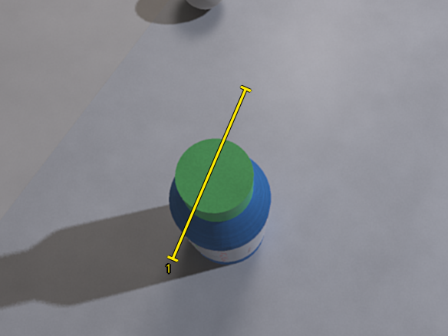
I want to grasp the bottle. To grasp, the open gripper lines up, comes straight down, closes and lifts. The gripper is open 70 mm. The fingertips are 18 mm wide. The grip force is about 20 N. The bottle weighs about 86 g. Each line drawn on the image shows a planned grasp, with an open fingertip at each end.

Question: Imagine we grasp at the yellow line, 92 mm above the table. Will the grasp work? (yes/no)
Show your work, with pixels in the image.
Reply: Open fingertips: [172, 258] and [245, 88]
Way in: clear.
The fingers overlap it by 3 mm from their tips.
Width at the pads: 27 mm
Once gripped, the pads press on it head-on.
Weight: about 86 g
Center of mass: [223, 210], 3 mm horizontally from the middle of where it's gripped
The pads can hold that.
Answer: yes
